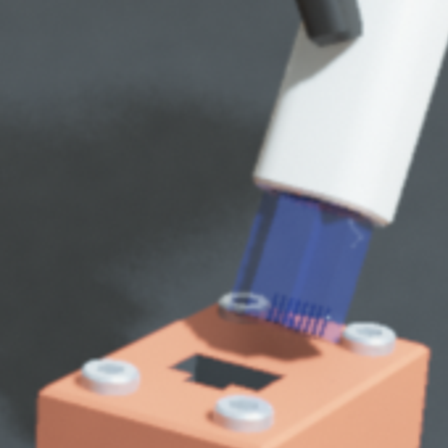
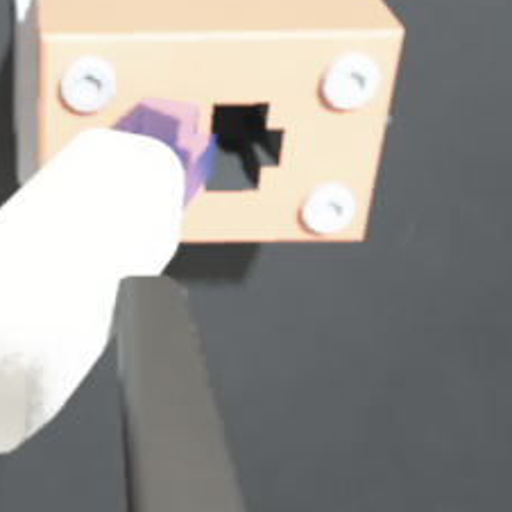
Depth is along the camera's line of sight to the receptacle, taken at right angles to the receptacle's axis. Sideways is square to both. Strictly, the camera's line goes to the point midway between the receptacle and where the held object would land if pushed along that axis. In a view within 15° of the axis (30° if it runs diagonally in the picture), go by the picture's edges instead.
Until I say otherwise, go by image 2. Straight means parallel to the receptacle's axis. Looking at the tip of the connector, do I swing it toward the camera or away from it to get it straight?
Toward
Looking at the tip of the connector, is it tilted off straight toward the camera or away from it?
Away
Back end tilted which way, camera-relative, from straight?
Toward the camera.
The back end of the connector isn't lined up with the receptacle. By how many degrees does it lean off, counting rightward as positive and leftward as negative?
-23°
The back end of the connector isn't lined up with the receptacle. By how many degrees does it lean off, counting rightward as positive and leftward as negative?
-23°
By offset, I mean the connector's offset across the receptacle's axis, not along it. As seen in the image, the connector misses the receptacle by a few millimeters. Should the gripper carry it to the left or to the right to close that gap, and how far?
To the right, 7.4 mm
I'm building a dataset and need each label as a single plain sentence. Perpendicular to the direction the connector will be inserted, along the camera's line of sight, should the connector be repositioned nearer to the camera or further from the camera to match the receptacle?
It should be repositioned further from the camera.
